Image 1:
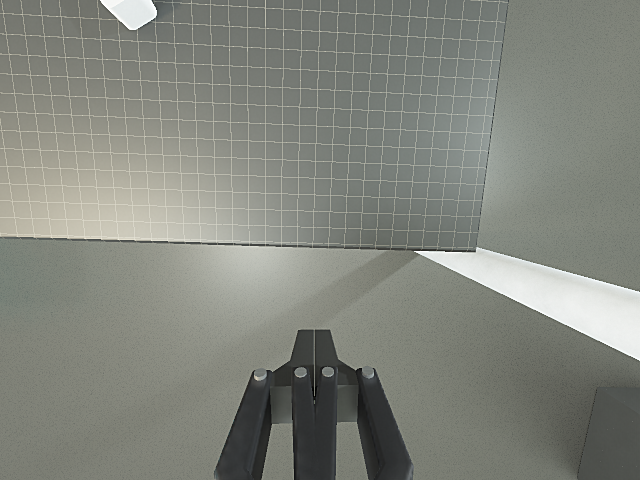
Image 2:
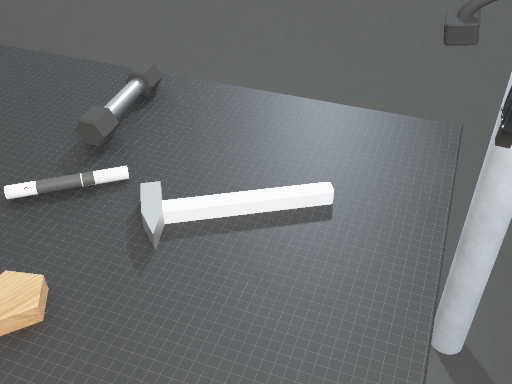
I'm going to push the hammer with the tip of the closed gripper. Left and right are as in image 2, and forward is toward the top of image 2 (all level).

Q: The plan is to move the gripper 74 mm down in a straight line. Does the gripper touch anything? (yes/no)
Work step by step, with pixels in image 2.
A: Path of the gripper's tip: (502, 143) to (486, 192)
Height above the table: 50 mm to -24 mm
After 50 mm, a finger hits the table at (498, 182).
Answer: yes
